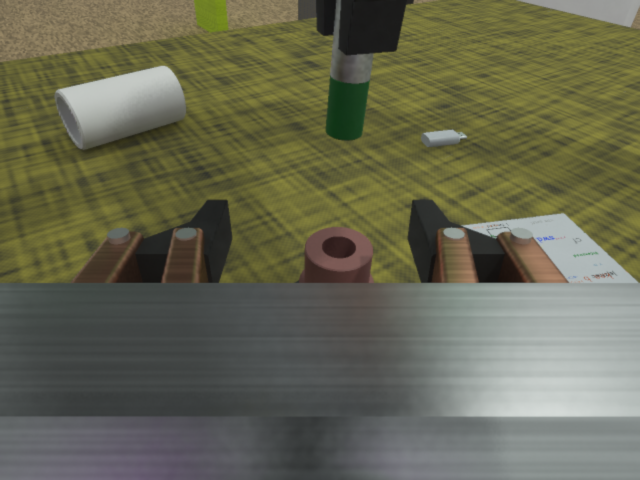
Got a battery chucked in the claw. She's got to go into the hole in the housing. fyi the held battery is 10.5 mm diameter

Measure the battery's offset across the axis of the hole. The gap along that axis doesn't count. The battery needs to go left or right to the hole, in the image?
Right

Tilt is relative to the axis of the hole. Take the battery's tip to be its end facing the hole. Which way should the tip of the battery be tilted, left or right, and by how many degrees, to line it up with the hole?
Right, 3 degrees

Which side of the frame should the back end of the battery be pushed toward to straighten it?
Left

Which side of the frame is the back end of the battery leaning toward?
Right
